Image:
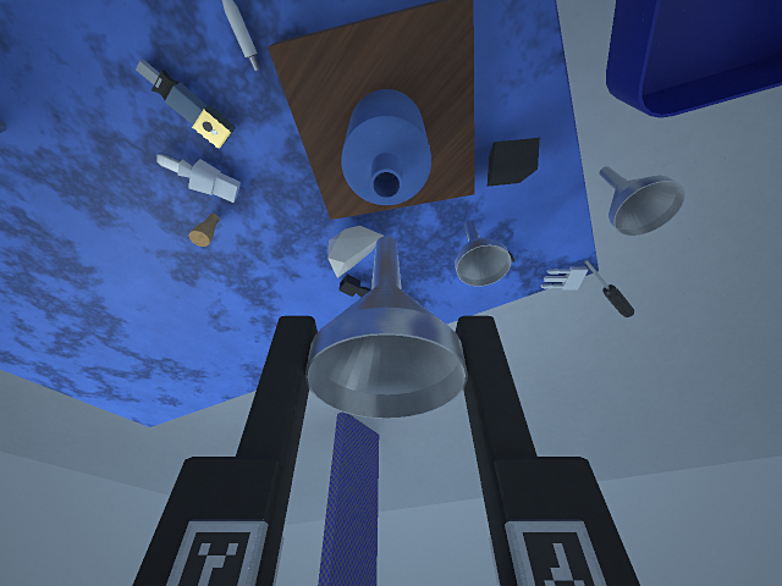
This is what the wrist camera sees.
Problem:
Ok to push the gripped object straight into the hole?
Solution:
Yes. It's lined up and straight, so guide it straight in.
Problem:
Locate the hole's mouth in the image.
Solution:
(386, 185)
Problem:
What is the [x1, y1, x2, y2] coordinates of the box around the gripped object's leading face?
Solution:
[375, 236, 396, 253]
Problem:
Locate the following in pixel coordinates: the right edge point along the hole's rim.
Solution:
(399, 185)
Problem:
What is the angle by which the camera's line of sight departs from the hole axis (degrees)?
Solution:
26
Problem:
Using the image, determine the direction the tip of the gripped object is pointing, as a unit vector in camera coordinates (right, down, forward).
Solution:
[0.00, -0.70, 0.72]
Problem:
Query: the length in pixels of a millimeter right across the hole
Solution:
1.5
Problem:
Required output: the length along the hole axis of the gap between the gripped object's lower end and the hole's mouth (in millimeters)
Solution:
67.0
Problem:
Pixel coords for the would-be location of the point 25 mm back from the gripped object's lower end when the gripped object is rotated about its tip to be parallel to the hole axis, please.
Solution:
(386, 276)
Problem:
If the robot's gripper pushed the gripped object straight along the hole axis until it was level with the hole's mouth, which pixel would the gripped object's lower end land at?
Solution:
(386, 185)
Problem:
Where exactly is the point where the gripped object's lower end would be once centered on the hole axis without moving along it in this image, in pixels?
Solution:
(386, 244)
